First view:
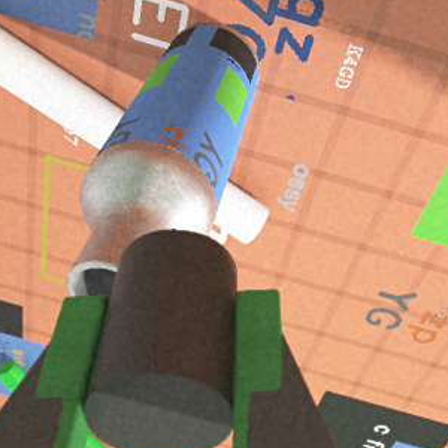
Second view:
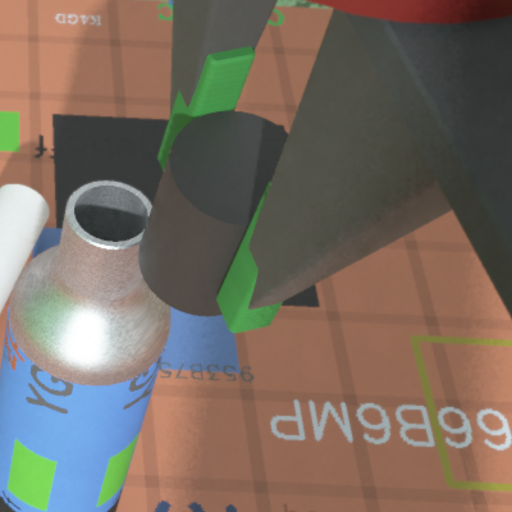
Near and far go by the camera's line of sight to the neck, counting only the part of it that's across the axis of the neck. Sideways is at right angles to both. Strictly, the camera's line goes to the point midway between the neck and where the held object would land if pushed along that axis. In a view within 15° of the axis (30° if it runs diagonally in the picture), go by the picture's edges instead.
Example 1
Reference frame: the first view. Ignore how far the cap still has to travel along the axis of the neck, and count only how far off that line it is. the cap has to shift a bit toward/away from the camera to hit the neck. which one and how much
away, 17.1 mm
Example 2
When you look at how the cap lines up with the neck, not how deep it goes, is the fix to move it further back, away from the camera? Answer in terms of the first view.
Yes
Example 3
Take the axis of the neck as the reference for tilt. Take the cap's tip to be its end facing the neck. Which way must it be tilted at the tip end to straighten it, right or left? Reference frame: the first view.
right
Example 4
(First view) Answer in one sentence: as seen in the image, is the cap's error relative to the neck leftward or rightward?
Its error is rightward.
